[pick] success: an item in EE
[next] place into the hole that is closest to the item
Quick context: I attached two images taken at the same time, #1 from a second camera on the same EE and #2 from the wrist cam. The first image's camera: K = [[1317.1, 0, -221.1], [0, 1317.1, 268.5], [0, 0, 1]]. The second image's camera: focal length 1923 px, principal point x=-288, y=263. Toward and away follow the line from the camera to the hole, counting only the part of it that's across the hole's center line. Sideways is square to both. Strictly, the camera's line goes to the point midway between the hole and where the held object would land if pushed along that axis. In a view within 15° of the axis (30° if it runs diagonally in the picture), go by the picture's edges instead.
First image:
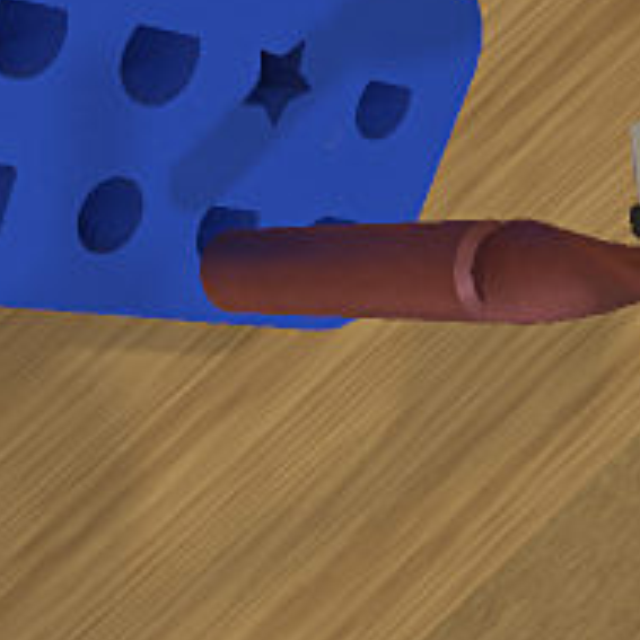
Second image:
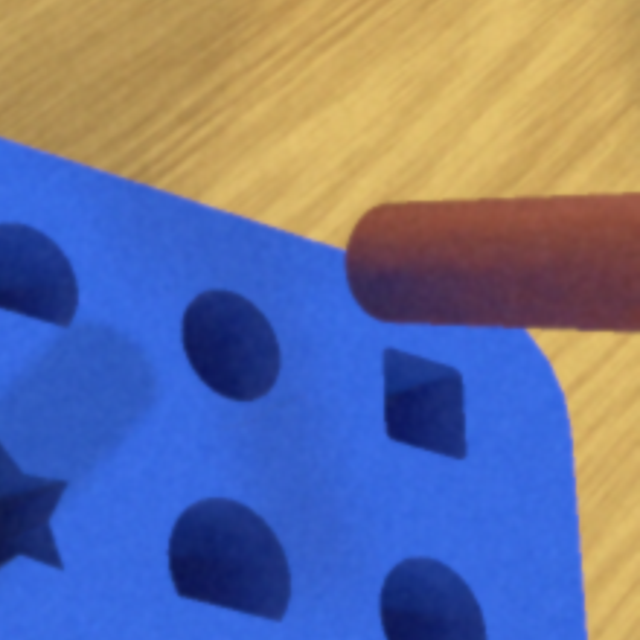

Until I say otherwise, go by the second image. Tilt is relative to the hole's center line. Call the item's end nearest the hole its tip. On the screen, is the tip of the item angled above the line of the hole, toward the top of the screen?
Yes
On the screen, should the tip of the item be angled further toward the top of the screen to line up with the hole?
No
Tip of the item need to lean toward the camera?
Yes
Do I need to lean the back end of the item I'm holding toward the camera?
No.
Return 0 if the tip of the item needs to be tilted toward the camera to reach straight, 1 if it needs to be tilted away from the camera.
0
